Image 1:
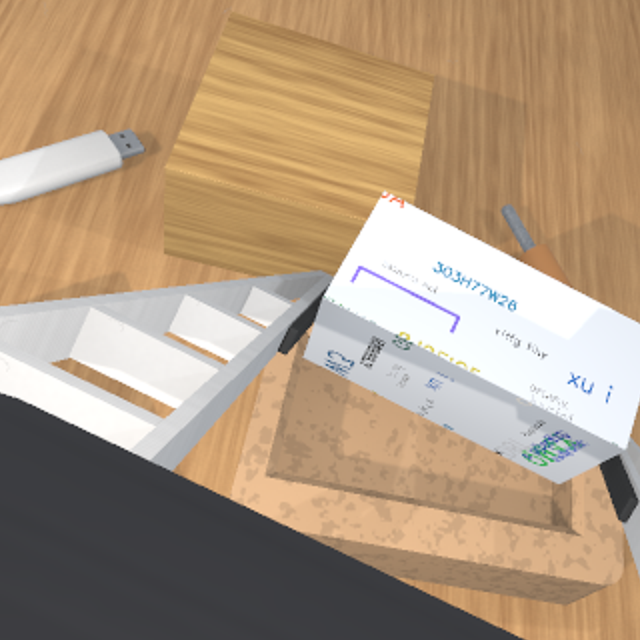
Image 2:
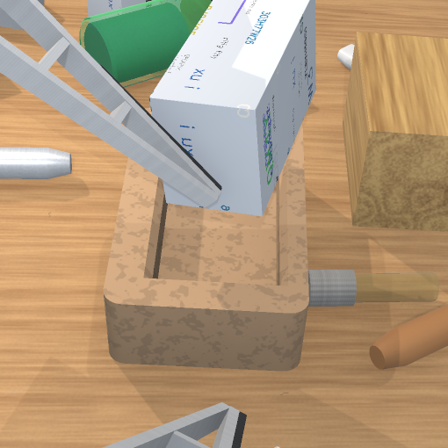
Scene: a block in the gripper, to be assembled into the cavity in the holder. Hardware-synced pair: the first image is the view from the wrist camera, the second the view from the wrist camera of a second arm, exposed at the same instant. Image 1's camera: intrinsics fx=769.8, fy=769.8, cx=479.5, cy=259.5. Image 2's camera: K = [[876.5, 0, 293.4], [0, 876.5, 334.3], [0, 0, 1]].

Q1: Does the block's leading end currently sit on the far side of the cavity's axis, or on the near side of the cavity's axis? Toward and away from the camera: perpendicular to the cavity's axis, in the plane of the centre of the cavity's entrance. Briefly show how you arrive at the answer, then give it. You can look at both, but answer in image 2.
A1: Image 2: lower end at [246, 142], cavity at [222, 194]
Image 1: lower end at [455, 370], cavity at [441, 427]
Let g be the gap along the axis, d the offset away from image 2's camera, and s the offset to the right in image 2
s ≈ 6.0 mm
In image 2 it looks 14.2 mm out along the axis: 0.78 g + 0.62 d - 0.01 s = 14.2
In image 1 it looks -4.9 mm across the axis (right is positive): -0.88 d - 0.48 s = -4.9
Solving: g = 16.5 mm, d = 2.3 mm
=> far side
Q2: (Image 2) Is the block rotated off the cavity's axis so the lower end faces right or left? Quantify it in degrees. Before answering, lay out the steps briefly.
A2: Lower end at [246, 142]
20 mm back along its center line: [241, 75]
If it were straight, that would be at [250, 75]
The difference has a component of 9.3 px left
At about 4.0 px/mm, that's 9.3 / 4.0 = 2.3 mm
Its tail end leans asin(2.3 / 20) = 7° that way, so its lower end points right
=> right, 7°
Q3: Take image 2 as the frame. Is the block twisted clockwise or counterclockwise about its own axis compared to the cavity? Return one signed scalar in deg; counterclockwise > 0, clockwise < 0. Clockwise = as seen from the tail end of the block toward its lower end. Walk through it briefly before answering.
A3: Across its lower end, its midline runs from [202, 137] to [291, 148]
Matched to the cavity, that would run from [200, 143] to [292, 141]
So it's rolled about 15° clockwise
=> -15
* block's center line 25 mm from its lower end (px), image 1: [492, 326]
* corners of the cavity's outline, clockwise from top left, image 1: [310, 331], [576, 393], [575, 526], [276, 468]
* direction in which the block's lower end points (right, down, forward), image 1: [-0.30, 0.44, 0.84]
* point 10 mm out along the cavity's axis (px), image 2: [223, 165]
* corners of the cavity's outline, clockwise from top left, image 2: [173, 123], [279, 130], [280, 280], [152, 272]
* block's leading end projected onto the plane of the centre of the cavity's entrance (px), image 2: [243, 190]
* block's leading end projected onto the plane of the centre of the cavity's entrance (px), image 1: [434, 400]
